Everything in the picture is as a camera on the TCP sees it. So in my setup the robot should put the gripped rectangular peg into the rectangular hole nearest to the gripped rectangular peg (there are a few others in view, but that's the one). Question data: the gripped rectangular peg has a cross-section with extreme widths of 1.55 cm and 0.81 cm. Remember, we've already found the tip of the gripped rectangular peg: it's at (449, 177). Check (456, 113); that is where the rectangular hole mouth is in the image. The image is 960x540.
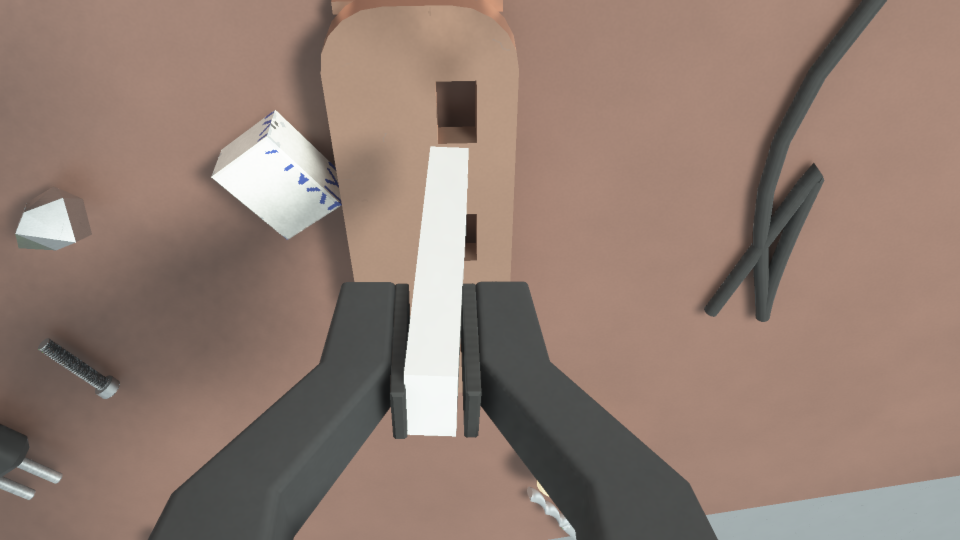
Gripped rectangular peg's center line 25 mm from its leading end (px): (443, 253)
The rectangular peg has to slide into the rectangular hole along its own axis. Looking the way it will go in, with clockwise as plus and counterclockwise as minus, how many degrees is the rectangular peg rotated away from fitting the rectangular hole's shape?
+2.3°
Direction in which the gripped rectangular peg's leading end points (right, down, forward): [0.02, -0.68, 0.73]
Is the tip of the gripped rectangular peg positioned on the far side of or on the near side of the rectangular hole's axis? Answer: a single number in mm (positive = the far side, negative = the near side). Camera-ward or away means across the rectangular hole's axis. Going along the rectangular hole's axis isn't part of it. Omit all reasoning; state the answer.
0.6
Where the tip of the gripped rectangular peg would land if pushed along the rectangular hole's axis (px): (447, 115)
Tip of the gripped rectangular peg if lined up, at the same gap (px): (459, 174)
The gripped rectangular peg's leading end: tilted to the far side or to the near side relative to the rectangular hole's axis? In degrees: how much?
0.0 degrees
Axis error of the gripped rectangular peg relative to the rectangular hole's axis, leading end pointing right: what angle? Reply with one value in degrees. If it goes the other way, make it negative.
3.4
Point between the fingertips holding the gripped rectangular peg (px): (435, 306)
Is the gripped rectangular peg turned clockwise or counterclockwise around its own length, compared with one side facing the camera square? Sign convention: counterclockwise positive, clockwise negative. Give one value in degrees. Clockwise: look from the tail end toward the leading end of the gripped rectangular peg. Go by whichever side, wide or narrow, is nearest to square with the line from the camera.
3.0
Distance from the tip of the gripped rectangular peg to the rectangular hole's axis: 2.3 mm
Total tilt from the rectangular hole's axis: 3.4 degrees
